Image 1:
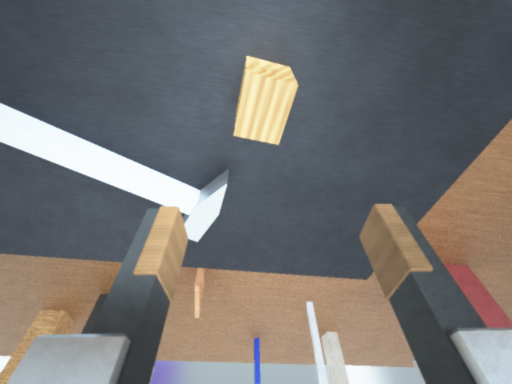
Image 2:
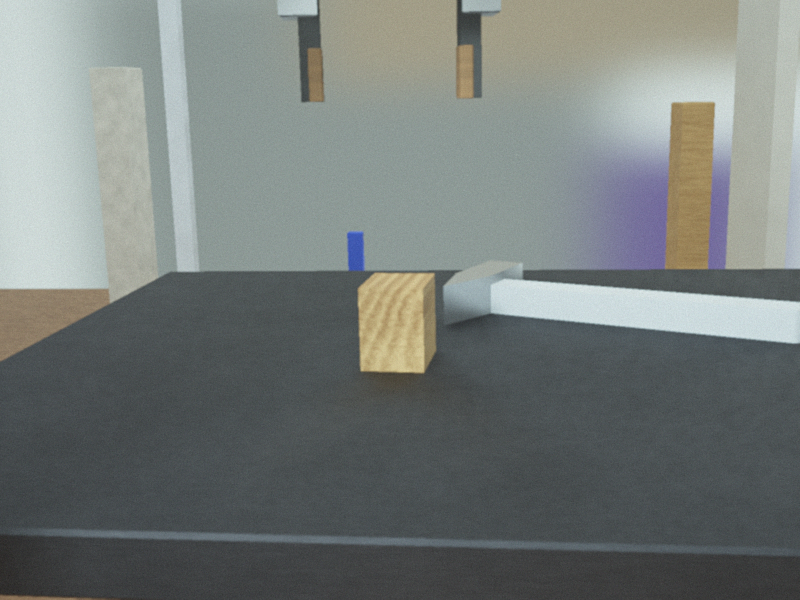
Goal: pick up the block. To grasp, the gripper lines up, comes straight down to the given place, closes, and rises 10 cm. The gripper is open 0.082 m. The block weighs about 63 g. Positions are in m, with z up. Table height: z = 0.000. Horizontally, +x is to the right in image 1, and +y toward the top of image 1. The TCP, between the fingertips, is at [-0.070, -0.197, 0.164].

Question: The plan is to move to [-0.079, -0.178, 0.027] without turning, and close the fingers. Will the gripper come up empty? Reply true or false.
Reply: false

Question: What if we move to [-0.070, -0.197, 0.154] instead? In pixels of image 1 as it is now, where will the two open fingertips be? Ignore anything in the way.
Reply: [188, 208] and [358, 207]

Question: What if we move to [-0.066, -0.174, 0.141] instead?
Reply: [194, 153] and [372, 152]

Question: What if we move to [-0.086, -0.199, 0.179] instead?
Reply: [139, 255] and [340, 253]

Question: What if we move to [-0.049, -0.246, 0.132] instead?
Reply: [239, 236] and [358, 234]
